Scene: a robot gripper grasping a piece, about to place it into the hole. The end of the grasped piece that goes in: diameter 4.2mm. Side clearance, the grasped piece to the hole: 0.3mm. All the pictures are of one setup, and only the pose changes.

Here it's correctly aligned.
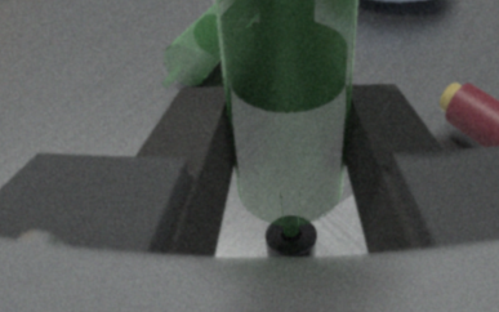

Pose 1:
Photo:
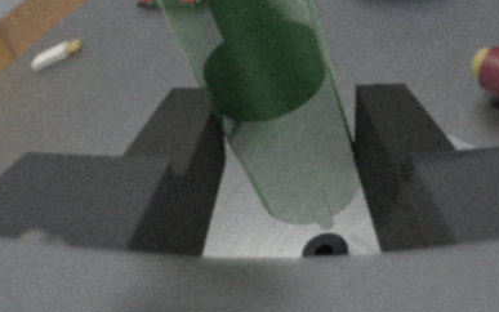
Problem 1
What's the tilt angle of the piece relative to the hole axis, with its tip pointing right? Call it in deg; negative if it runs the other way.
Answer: -2.6
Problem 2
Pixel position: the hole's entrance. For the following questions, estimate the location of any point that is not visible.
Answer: [324, 252]

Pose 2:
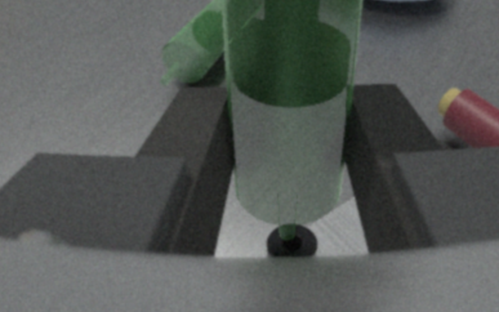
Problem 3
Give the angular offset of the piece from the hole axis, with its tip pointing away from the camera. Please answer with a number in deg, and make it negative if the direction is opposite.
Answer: -3.7
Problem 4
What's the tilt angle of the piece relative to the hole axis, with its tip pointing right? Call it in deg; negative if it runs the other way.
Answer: 0.1
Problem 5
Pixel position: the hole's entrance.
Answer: [292, 242]

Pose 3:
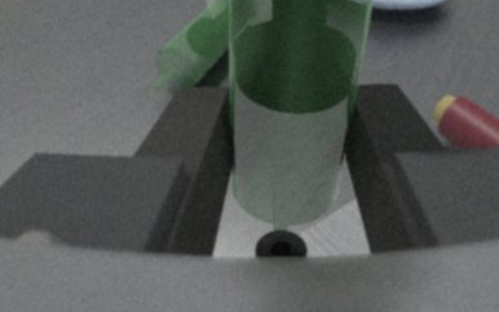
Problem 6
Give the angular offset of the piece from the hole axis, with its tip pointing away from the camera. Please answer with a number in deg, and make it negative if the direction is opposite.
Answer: 0.1
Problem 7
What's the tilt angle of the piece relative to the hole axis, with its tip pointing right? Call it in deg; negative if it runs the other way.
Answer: -2.5
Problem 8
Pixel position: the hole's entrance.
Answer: [281, 249]

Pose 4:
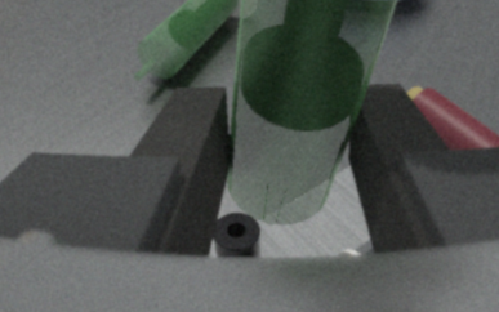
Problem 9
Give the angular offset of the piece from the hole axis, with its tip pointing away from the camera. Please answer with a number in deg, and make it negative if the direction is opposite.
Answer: 6.1
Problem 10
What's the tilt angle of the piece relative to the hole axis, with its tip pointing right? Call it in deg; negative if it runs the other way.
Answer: -6.1
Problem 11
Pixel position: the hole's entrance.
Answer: [236, 230]

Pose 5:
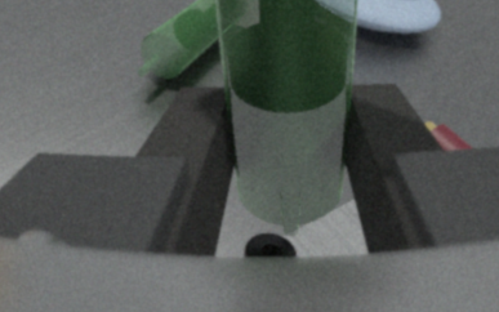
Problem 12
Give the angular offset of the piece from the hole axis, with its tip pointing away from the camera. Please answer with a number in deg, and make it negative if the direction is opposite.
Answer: 3.8
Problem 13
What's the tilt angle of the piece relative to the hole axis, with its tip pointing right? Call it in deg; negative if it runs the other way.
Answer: 11.6
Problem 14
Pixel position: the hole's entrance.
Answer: [271, 252]

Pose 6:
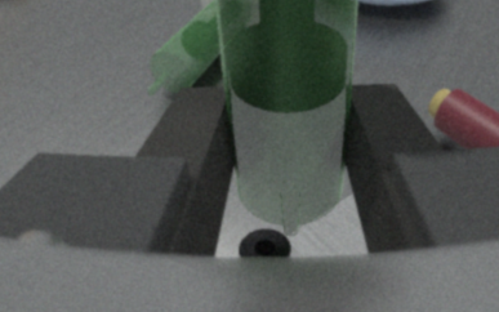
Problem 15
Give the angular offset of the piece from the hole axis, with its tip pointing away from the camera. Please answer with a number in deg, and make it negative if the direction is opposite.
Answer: 0.3
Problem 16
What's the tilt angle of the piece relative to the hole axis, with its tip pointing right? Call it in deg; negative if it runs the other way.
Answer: -0.6
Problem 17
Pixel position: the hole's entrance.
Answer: [264, 247]
